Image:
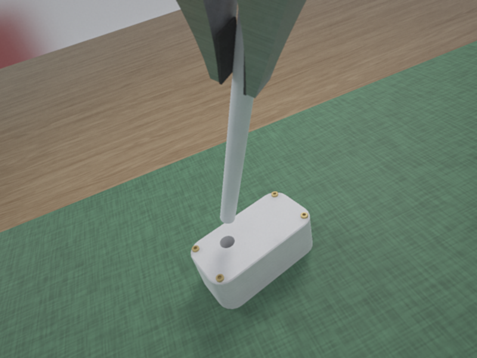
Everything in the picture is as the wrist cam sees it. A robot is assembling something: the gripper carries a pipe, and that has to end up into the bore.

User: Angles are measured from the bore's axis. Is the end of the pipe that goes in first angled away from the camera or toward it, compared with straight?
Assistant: away
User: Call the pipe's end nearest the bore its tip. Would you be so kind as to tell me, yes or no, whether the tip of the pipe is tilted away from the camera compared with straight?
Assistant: Yes
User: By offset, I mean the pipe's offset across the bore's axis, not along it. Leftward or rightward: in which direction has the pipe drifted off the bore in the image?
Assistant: Rightward
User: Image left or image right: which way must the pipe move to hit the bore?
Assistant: Image left
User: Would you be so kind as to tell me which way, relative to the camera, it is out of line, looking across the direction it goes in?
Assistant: Away from the camera
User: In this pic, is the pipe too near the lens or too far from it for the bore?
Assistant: Too far
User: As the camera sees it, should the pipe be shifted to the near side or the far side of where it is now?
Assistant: the near side
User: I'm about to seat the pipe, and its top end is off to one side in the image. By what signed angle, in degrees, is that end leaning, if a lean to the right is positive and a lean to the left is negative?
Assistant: 13.0°
